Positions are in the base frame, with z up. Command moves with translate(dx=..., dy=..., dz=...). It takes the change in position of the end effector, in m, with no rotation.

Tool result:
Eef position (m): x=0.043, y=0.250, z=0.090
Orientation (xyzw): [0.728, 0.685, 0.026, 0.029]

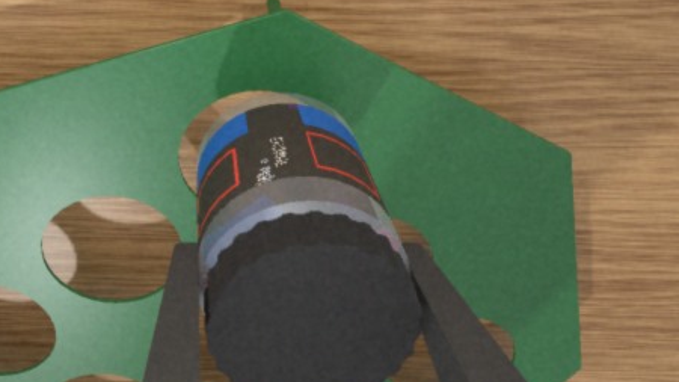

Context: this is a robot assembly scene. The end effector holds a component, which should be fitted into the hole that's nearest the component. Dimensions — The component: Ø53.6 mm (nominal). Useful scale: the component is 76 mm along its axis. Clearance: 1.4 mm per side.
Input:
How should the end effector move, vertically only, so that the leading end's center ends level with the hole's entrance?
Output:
translate(dx=0.000, dy=0.000, dz=-0.018)
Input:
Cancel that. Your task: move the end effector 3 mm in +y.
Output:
translate(dx=0.000, dy=0.003, dz=0.000)
